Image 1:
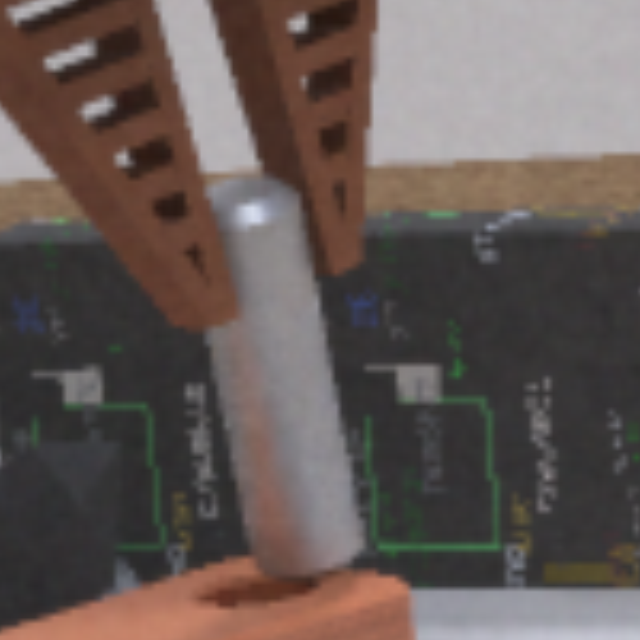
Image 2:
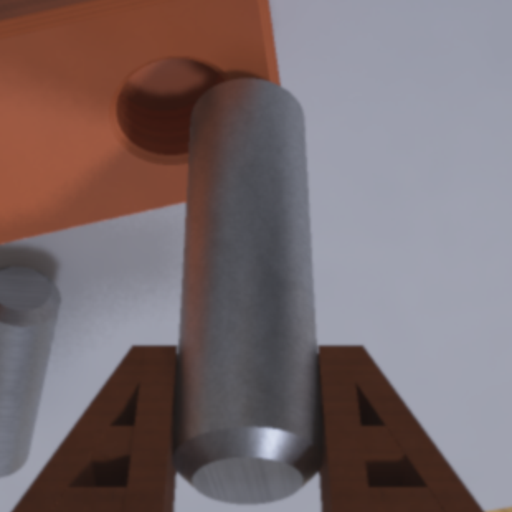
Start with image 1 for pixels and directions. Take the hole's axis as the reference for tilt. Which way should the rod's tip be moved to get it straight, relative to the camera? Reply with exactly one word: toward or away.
toward
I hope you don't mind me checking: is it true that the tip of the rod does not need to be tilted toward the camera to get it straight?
No
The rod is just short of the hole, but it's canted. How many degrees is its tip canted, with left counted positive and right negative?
-4.5°
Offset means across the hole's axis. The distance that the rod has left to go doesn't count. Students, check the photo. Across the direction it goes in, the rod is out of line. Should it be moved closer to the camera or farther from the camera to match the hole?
Closer
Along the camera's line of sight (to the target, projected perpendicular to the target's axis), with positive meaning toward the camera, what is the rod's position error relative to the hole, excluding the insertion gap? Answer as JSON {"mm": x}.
{"mm": -5.2}
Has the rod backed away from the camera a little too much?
Yes
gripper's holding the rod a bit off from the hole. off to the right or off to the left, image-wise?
to the right
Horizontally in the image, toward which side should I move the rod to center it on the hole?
The left.
